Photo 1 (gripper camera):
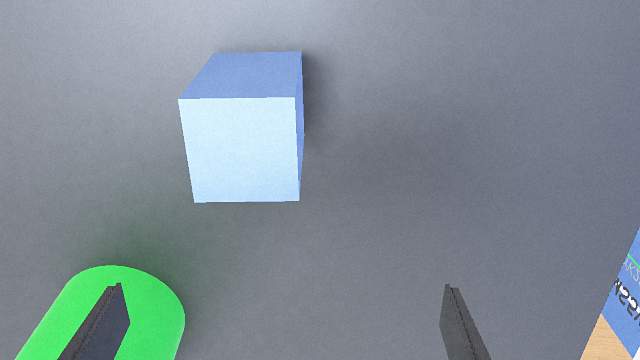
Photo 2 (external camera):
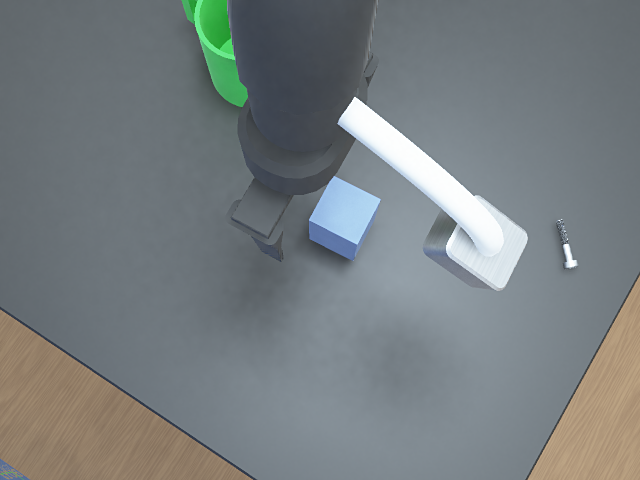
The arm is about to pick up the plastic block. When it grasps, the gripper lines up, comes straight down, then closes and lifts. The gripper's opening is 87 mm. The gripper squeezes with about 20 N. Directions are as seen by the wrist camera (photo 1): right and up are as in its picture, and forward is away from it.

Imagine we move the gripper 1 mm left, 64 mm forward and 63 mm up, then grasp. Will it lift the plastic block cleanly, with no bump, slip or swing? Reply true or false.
true

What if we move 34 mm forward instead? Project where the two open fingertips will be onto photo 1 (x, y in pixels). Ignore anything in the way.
[164, 278] and [417, 279]

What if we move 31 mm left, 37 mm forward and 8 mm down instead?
[80, 299] and [328, 300]

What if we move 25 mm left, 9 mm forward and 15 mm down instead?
[54, 344] and [349, 345]

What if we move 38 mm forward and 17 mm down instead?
[168, 323] and [415, 324]

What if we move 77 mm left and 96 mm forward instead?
[41, 252] and [226, 253]
